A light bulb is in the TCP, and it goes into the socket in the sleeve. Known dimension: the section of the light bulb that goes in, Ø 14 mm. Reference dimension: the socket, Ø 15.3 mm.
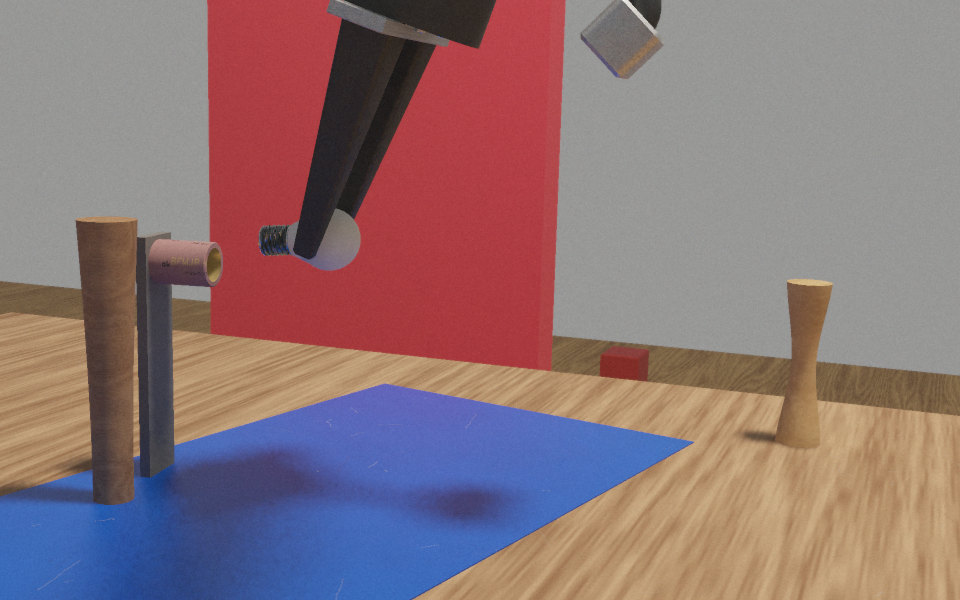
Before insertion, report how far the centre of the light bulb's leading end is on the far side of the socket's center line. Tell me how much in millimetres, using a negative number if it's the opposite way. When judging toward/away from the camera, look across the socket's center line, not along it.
-4.4
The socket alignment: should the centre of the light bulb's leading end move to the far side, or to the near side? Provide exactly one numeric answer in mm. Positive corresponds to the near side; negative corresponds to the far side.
-4.4
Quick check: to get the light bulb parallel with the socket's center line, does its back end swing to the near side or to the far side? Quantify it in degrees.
1.2° to the far side
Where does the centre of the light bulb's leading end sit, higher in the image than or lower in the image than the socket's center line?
Higher
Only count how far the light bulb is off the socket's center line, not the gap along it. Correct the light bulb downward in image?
Yes
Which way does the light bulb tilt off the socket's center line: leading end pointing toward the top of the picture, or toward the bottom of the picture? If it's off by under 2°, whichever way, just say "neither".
Down
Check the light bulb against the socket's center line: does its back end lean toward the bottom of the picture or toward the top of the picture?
Up
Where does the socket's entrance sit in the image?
[214, 264]
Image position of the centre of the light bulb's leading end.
[264, 240]
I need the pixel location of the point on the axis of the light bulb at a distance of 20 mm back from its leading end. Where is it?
[306, 239]
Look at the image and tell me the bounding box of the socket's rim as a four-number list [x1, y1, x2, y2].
[206, 247, 221, 281]
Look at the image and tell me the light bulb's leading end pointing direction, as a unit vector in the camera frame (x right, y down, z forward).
[-0.97, 0.01, 0.23]
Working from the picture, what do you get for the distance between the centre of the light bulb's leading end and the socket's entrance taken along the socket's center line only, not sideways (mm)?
25.4
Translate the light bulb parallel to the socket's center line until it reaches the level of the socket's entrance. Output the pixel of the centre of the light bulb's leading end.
[211, 237]
